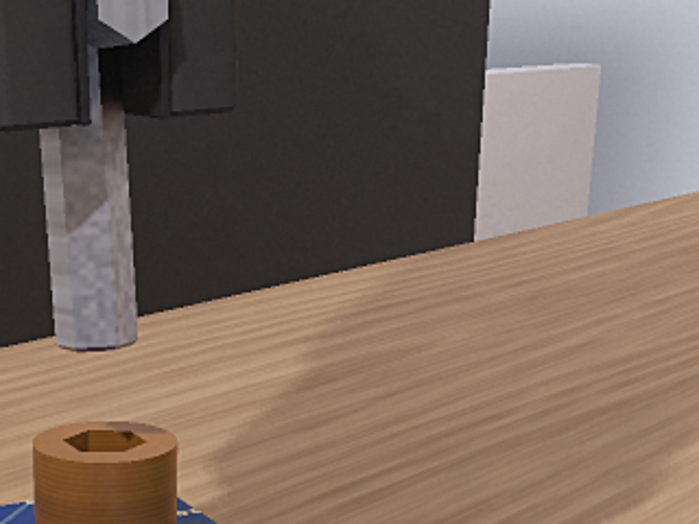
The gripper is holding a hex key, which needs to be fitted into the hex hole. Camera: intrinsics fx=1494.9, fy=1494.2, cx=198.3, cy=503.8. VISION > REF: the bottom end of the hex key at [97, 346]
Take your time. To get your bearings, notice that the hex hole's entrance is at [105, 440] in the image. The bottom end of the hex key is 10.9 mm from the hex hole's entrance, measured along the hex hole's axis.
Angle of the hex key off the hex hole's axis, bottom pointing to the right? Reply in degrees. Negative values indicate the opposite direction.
3
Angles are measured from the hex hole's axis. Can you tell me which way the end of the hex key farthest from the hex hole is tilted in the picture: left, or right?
Left
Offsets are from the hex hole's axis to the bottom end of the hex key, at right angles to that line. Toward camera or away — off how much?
2.7 mm toward the camera.
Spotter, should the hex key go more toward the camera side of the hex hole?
No
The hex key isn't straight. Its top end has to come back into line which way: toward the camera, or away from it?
toward
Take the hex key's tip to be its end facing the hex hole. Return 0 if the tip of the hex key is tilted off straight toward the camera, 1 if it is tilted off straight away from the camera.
0
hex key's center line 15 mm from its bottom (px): [87, 197]
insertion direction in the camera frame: [-0.01, 0.94, 0.33]
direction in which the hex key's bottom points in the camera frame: [0.05, 0.97, 0.25]
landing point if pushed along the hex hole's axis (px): [99, 448]
